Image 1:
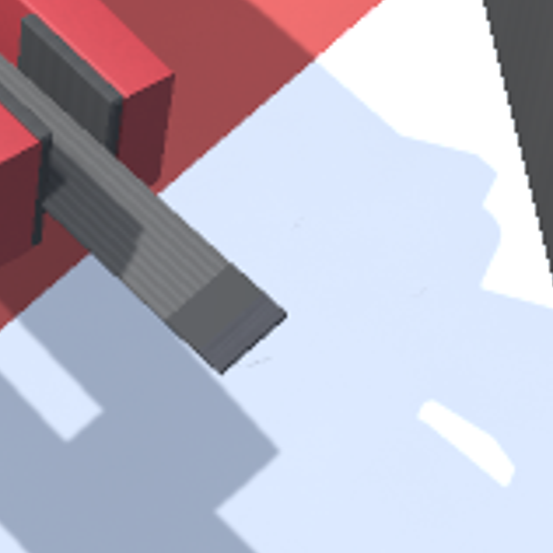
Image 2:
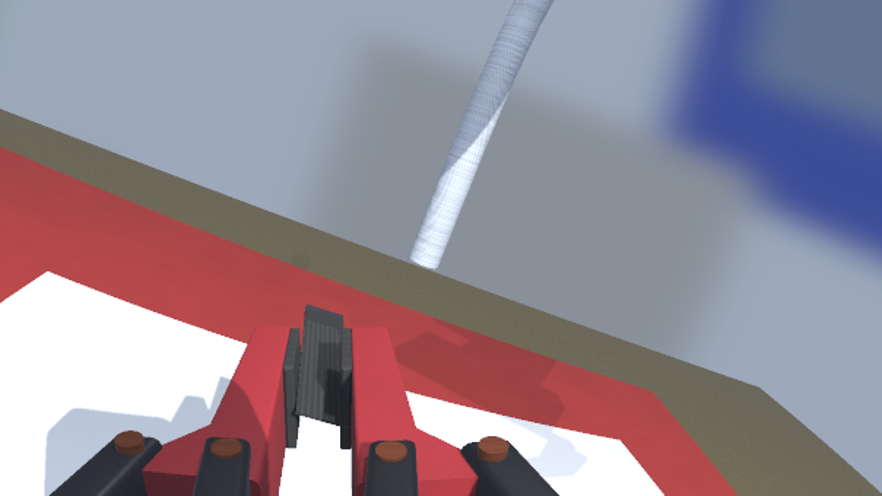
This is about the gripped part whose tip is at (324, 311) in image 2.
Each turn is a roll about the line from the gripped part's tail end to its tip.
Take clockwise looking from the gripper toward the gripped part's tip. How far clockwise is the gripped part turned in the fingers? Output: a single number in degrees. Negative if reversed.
19.5
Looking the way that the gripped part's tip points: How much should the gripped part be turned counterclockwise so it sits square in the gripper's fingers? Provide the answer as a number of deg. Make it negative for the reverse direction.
19.5
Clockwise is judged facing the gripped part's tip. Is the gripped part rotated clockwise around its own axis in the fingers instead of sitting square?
no
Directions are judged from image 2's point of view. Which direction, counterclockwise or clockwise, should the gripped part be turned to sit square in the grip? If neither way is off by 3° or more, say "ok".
counterclockwise
